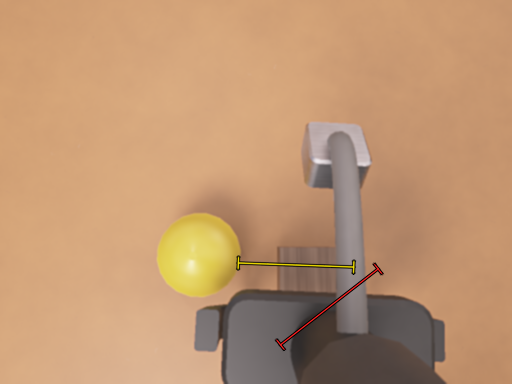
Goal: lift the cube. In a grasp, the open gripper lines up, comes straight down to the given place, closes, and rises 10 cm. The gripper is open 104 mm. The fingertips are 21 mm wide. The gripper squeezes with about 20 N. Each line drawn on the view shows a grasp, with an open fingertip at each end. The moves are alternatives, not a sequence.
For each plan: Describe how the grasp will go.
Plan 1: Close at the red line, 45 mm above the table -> It slips out as the fingers close.
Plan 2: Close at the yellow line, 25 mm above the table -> A finger hits the ball on the way in.
